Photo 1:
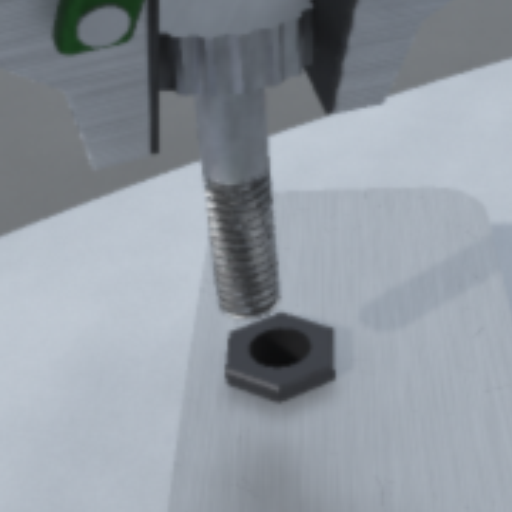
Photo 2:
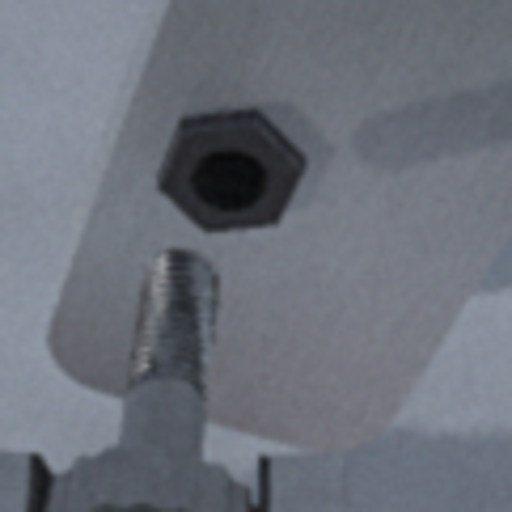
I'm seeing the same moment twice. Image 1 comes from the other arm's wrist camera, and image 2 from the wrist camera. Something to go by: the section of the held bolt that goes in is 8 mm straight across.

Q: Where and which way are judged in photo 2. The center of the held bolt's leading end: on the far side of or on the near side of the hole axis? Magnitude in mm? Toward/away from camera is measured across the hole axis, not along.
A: Far side, 4 mm
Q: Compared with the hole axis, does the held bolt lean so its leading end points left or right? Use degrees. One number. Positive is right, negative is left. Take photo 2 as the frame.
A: 0.0
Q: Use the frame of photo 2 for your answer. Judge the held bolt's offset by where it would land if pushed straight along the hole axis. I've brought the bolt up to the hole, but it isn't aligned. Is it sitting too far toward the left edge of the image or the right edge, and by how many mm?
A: The left edge, 4 mm
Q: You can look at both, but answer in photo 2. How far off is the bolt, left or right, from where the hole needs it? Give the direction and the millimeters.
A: 4 mm left
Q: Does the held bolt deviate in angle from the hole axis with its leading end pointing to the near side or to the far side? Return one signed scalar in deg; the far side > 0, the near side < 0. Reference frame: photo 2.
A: 0.0
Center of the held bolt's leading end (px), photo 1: x=249, y=302
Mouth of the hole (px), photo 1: x=279, y=347
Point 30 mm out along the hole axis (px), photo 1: x=263, y=148
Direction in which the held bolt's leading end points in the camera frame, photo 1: [-0.04, 0.76, 0.65]
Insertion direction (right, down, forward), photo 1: [-0.04, 0.76, 0.65]
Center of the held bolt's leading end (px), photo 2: x=181, y=274
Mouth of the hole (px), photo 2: x=229, y=180
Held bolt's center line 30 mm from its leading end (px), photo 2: x=154, y=496
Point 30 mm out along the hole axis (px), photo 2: x=211, y=376
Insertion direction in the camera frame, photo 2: [0.00, -0.67, 0.75]
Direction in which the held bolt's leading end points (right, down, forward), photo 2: [0.00, -0.67, 0.75]
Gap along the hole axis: 11 mm
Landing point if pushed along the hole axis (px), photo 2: x=190, y=207
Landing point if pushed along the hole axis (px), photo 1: x=257, y=372
